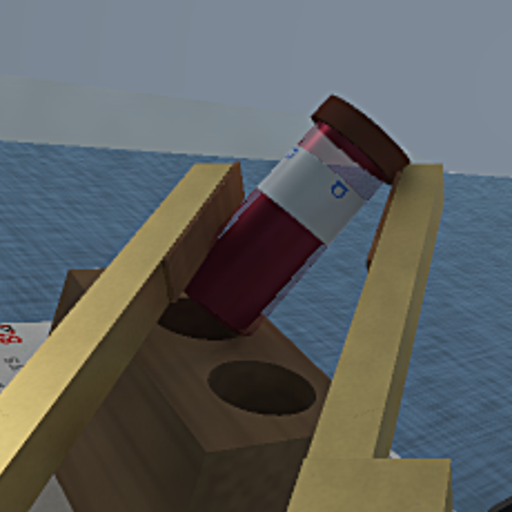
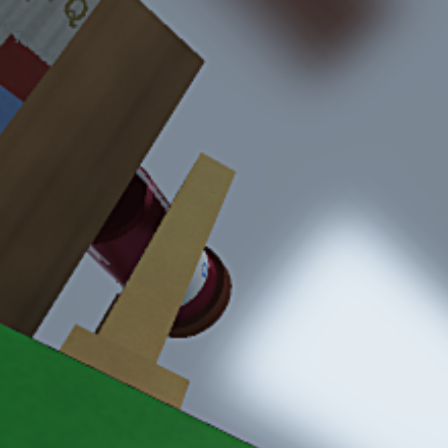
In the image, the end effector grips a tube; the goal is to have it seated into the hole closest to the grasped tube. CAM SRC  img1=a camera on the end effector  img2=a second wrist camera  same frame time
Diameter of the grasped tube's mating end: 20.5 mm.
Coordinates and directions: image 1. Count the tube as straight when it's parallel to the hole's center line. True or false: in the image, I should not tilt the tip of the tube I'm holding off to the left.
True
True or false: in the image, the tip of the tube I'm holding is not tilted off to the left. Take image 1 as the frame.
False
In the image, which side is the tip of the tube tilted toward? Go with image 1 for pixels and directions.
Left
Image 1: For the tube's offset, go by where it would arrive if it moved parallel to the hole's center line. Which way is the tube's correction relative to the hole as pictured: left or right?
Left
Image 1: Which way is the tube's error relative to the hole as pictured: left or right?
Right
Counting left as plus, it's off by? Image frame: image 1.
-1.5 mm
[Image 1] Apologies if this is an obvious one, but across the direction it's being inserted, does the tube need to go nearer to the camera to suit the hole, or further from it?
further
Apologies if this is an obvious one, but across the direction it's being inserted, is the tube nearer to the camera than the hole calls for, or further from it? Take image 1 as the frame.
nearer
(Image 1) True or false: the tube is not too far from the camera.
True
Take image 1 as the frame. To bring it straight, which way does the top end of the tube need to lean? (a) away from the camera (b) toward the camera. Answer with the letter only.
b
